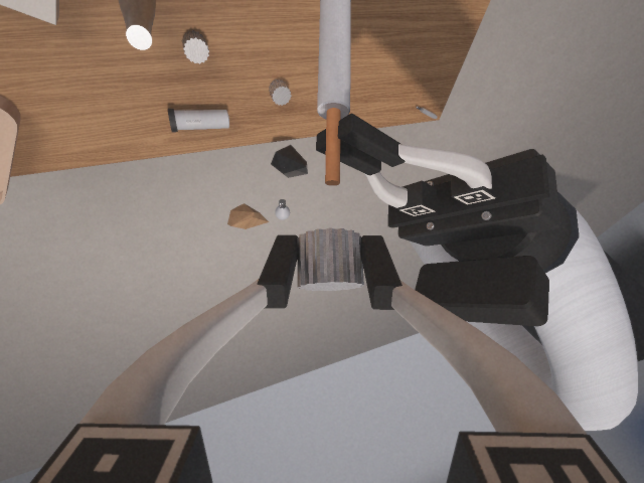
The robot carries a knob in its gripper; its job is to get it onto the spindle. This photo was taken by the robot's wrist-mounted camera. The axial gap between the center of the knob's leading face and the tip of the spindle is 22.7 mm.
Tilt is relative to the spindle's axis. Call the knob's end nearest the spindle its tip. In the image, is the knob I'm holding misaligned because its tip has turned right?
No
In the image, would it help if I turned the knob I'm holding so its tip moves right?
Yes
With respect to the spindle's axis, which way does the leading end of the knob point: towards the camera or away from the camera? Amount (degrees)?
4.8 degrees away
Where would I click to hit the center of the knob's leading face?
(329, 238)
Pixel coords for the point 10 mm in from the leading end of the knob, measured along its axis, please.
(329, 264)
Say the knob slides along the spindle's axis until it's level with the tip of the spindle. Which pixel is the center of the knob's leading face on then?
(330, 179)
